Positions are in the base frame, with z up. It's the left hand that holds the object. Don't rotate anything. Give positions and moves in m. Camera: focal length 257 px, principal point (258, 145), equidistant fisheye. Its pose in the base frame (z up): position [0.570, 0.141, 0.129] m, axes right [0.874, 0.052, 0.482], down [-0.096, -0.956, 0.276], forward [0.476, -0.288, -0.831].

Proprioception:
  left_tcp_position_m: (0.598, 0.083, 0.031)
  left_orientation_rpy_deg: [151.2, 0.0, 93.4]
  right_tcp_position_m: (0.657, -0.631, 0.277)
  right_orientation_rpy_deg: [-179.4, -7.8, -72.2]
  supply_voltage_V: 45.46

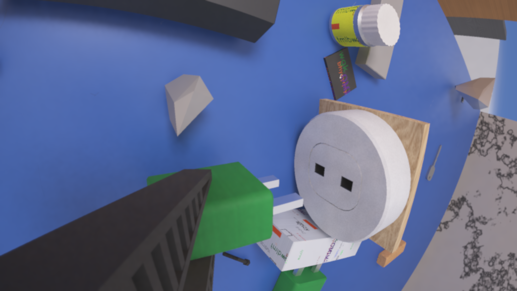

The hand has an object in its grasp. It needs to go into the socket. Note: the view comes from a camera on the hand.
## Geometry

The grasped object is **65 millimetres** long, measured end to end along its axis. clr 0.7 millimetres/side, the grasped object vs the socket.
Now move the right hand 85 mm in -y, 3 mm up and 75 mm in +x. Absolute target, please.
(0.732, -0.716, 0.280)
